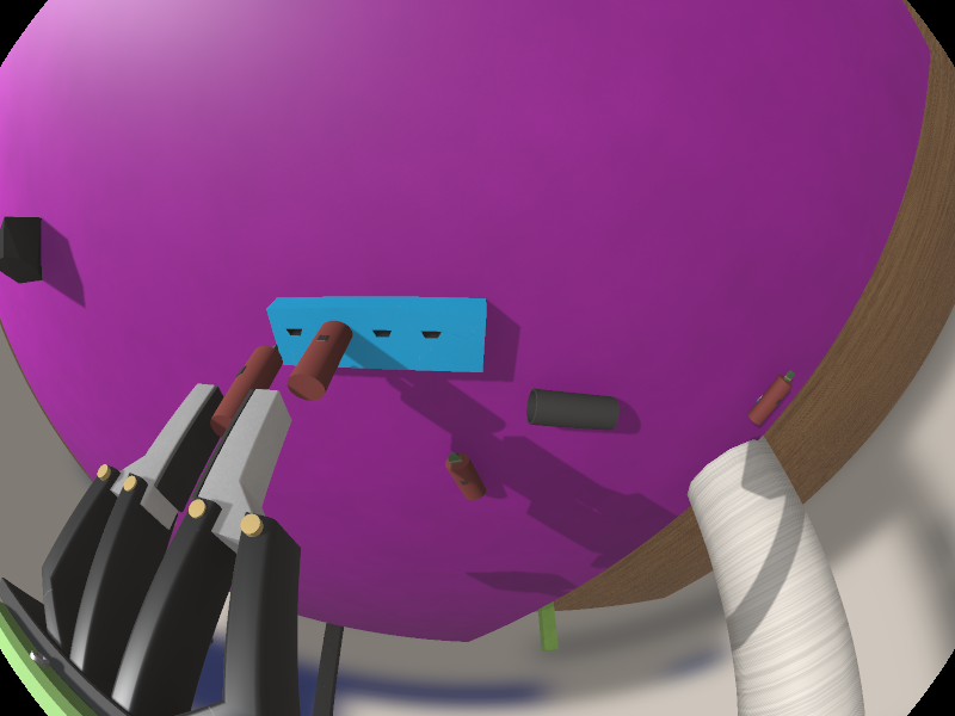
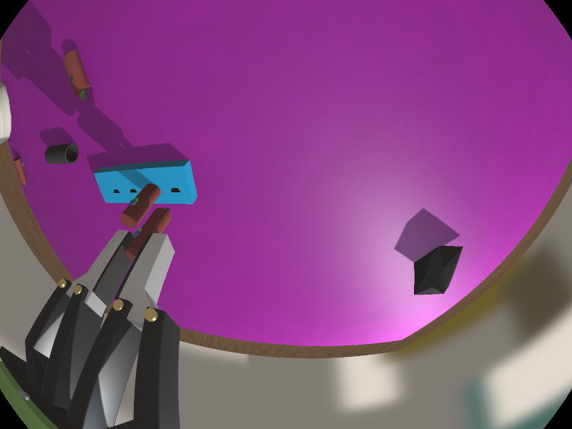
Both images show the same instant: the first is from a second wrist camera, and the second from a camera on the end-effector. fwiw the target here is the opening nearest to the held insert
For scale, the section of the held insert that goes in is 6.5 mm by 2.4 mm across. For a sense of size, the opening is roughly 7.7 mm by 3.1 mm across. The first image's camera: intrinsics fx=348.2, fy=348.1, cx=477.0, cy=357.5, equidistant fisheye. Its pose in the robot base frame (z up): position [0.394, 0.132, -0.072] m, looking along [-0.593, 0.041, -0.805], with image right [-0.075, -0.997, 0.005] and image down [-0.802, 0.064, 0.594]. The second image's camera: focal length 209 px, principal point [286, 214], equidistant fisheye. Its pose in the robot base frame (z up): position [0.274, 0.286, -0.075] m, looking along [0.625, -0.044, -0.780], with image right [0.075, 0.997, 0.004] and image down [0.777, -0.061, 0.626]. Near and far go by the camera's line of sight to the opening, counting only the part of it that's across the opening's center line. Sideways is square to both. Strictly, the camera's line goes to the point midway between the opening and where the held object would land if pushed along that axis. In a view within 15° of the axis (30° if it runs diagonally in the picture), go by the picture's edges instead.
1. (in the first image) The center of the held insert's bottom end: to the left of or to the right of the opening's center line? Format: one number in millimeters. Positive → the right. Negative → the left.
-2.7
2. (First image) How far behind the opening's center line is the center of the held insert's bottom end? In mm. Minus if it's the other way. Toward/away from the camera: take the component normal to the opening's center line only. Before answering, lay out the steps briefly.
The first image: tip at [274, 347], opening at [294, 332]
The second image: tip at [167, 208], opening at [175, 190]
Let g be the gap along the axis, d the offset away from the first image's camera, and s the offset to the right in the first image
s ≈ -2.7 mm
In the first image it looks 8.9 mm out along the axis: 0.67 g + 0.74 d + 0.01 s = 8.9
In the second image it looks 12.1 mm out along the axis: 0.67 g - 0.74 d = 12.1
Solving: g = 15.7 mm, d = -2.1 mm
=> -2.1
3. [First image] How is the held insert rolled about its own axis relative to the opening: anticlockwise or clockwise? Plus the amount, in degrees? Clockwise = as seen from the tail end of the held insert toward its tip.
29 deg anticlockwise
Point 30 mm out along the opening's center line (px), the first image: [261, 380]
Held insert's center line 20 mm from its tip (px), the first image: [251, 384]
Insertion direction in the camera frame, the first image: [-0.01, -0.59, 0.80]
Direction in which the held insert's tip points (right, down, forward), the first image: [-0.03, -0.62, 0.78]
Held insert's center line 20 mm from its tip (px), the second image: [151, 230]
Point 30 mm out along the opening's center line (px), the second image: [154, 220]
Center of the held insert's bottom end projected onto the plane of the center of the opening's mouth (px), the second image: [176, 194]
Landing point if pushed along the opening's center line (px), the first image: [291, 325]
